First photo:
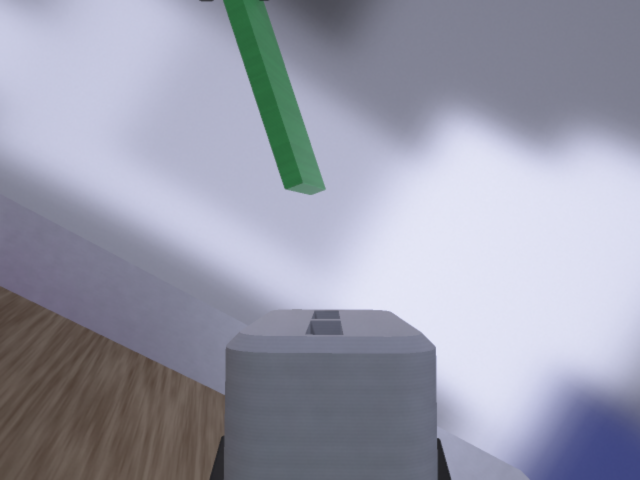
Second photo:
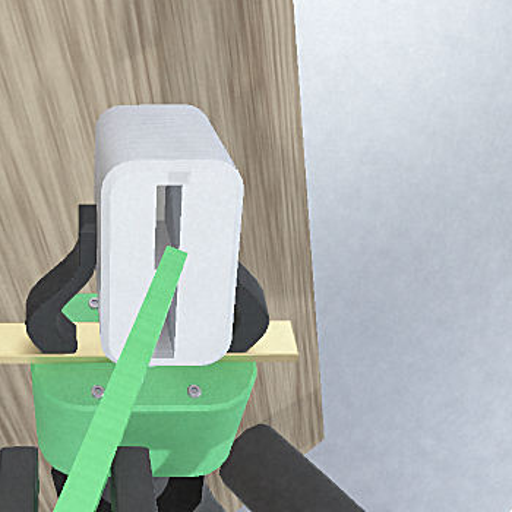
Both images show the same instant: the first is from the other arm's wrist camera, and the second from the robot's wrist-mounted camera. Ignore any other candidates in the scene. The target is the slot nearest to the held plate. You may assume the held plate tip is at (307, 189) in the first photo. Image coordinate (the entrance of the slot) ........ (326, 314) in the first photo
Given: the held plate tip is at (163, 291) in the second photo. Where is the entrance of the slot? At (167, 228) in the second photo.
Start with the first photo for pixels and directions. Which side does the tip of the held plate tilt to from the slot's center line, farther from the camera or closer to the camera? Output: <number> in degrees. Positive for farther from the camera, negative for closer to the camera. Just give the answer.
0
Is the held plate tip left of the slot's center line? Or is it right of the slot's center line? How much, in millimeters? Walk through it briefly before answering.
Tip at (307, 189), slot at (326, 314)
Gap along the axis ≈ 30.6 mm
Pushed straight in, it lands at (306, 314)
Its miss has a component of 19.8 px left
Scale that way ≈ 4.1 px/mm
Offset = 19.8 / 4.1 = 4.8 mm
Answer: left, 4.8 mm
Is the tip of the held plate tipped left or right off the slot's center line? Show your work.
Tip at (307, 189)
30 mm back along its center line: (270, 77)
If it were straight, that would be at (307, 71)
The difference has a component of 37.6 px left
At about 3.97 px/mm, that's 37.6 / 3.97 = 9.5 mm
Its rear end leans asin(9.5 / 30) = 18° that way, so its tip points right
Answer: right
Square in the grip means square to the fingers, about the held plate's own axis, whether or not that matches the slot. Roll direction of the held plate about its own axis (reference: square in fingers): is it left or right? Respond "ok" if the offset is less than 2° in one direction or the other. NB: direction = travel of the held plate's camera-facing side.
left
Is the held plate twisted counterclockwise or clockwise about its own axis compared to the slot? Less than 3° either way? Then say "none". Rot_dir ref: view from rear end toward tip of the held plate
clockwise
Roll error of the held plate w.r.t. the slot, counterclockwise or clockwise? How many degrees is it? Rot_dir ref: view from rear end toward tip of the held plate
clockwise, 14°
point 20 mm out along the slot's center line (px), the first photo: (326, 232)
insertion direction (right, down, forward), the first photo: [0.00, 1.00, -0.06]
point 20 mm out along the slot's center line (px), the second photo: (178, 267)
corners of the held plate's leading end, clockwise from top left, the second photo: (167, 245), (188, 252), (159, 335), (140, 327)
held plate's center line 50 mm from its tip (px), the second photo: (99, 455)
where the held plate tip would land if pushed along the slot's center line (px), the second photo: (148, 228)
